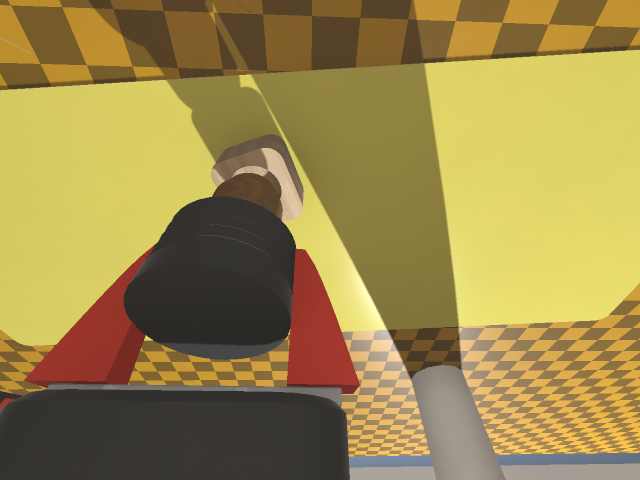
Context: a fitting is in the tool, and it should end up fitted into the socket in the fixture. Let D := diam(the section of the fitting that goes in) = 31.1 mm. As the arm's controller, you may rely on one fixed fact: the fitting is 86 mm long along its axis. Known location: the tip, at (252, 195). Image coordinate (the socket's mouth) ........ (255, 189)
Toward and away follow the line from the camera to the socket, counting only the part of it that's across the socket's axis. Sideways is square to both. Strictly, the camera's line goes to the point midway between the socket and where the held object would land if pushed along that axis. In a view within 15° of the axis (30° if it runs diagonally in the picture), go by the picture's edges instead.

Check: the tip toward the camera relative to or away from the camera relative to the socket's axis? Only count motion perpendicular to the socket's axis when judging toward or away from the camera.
Toward

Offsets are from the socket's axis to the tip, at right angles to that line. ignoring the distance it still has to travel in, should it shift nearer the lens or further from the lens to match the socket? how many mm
further from the lens, 2.3 mm
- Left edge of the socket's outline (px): (230, 180)
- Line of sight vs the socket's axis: 31°
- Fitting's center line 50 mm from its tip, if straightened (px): (233, 251)

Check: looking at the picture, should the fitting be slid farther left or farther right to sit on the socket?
Farther right
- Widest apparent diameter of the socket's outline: 53 px
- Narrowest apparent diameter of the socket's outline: 44 px
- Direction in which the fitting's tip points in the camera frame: [-0.01, -0.64, 0.76]
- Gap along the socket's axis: 11.2 mm
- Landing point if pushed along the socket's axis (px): (255, 186)

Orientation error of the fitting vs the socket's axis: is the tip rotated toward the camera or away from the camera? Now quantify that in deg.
Toward, 1°
